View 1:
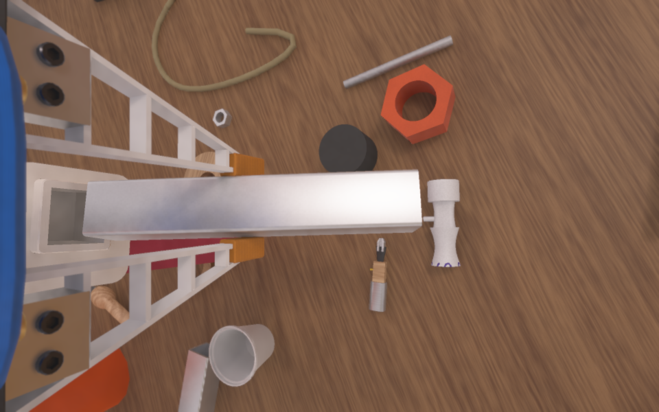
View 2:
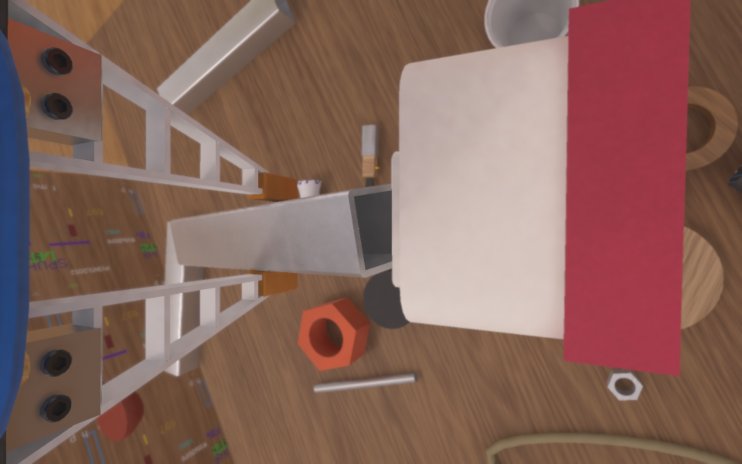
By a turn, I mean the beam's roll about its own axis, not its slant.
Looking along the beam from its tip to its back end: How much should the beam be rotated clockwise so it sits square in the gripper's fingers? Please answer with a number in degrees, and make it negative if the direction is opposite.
10

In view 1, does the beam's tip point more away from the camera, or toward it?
away

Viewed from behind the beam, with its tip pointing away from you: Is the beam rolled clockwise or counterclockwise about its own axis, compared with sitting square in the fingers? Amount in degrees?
clockwise, 10°
